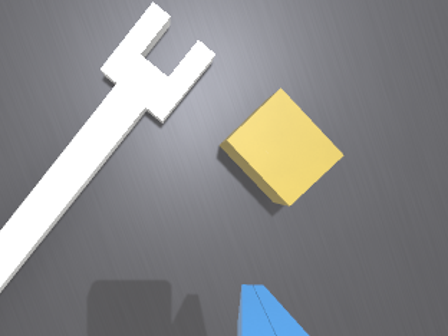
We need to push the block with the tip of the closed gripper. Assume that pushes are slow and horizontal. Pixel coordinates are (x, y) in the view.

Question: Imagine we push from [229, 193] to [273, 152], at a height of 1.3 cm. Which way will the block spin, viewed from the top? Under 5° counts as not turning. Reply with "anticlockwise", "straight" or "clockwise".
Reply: straight
